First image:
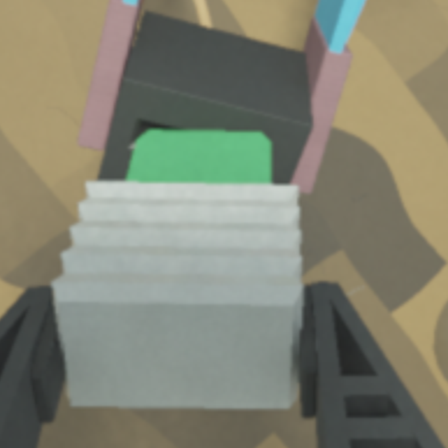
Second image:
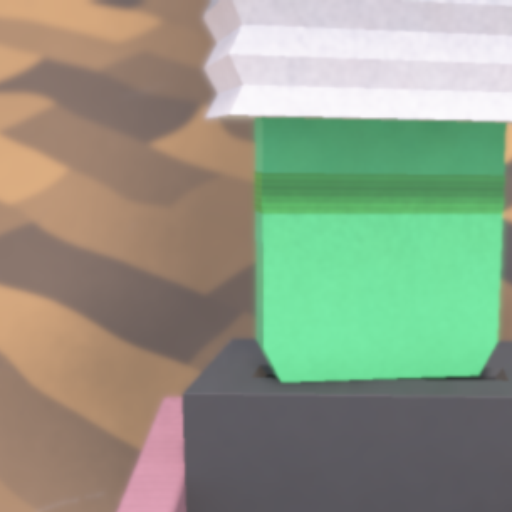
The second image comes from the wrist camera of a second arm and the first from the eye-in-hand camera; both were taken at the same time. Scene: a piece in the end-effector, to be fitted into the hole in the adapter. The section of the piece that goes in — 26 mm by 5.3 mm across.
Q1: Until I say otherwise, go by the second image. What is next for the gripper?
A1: Turn the piece 16° clockwise, as seen from its tail end. Shift the piece 2.5 mm away from the camera. Then slide it straight in.
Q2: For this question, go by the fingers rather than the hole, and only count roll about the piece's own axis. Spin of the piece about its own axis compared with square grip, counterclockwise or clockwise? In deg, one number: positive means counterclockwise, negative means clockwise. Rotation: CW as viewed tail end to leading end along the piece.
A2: -2
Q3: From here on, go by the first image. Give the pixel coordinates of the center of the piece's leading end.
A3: [205, 140]
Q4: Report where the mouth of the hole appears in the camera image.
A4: [200, 149]
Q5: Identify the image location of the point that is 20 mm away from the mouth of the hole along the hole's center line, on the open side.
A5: [192, 217]
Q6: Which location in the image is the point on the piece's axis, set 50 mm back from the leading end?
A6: [179, 351]
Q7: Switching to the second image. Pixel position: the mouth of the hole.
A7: [380, 372]
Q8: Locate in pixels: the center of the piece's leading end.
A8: [377, 374]
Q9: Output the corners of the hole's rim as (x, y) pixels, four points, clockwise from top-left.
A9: [267, 366], [495, 369], [499, 378], [261, 376]
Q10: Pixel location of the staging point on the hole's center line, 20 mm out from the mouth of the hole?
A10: [381, 191]
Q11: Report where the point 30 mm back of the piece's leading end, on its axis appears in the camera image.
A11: [381, 92]
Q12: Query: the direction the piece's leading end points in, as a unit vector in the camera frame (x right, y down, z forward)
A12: [-0.02, 0.97, 0.24]
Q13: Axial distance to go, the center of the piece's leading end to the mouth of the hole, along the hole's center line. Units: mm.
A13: 0.3 mm
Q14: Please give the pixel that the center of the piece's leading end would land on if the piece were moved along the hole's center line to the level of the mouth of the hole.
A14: [377, 376]
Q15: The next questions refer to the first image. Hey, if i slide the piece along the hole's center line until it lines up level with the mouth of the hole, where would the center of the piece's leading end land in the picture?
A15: [205, 139]
